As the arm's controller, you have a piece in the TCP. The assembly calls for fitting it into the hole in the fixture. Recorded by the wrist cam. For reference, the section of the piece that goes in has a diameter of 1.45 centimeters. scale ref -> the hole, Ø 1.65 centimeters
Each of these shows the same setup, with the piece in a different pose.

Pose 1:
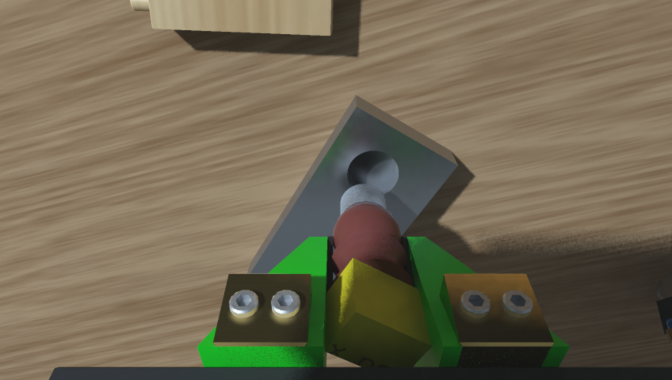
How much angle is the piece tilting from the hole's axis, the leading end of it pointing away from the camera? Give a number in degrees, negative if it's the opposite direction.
0.1
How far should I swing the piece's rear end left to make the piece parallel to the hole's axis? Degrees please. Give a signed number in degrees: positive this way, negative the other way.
1.3
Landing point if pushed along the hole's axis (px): (362, 192)

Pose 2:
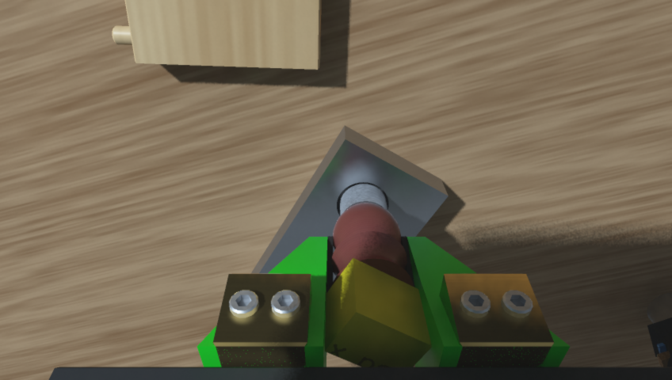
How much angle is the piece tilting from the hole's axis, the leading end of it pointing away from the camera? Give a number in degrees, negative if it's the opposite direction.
0.0
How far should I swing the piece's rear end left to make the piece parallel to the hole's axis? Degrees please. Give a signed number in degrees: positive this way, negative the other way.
0.1
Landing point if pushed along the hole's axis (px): (362, 202)

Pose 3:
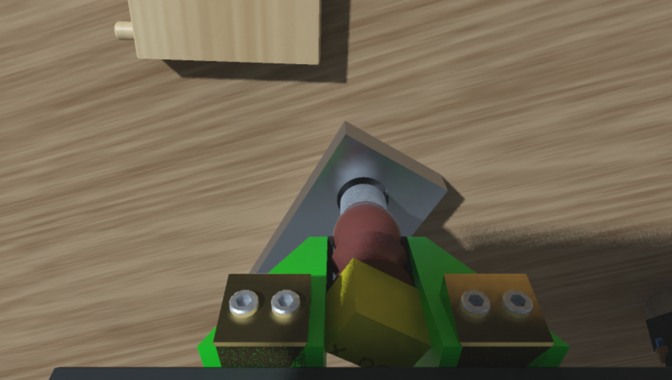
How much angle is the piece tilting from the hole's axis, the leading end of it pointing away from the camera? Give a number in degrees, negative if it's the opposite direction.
0.0
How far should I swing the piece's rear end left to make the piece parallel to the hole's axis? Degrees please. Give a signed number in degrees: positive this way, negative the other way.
0.0
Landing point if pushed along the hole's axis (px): (362, 200)

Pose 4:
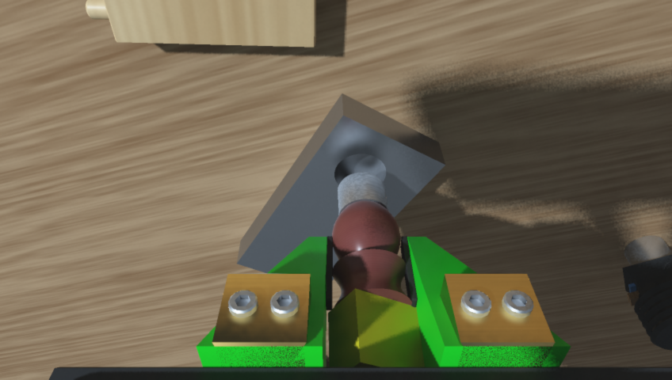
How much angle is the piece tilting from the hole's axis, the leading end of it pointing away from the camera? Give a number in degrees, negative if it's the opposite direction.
-2.2
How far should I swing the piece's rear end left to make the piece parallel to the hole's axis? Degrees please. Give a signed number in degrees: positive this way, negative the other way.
0.4
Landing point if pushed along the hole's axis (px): (359, 173)

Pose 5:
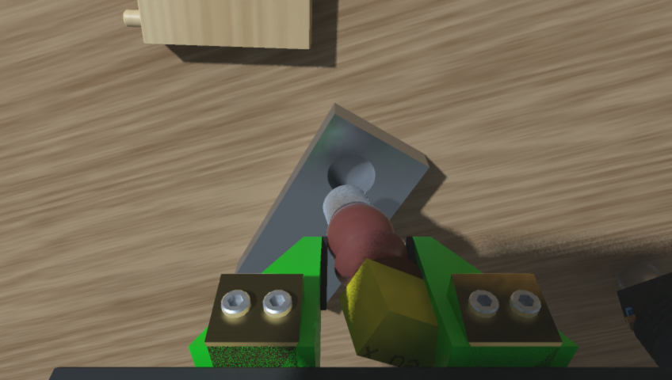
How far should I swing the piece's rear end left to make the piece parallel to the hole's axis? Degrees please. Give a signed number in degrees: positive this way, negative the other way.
11.8
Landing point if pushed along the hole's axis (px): (344, 179)

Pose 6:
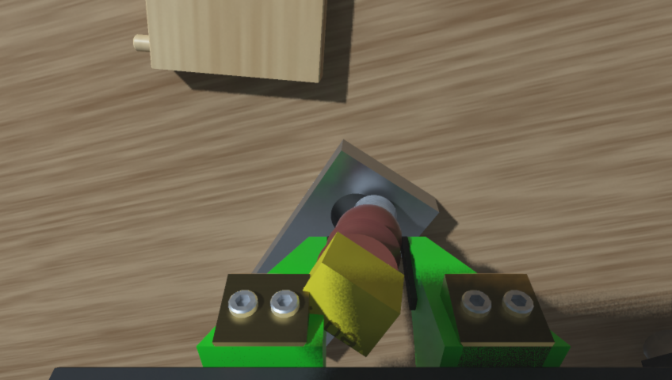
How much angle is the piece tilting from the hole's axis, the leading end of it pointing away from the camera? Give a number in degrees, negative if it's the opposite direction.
8.3
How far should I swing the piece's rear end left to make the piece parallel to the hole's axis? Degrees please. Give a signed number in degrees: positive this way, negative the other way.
-6.6
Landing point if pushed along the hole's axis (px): (374, 211)
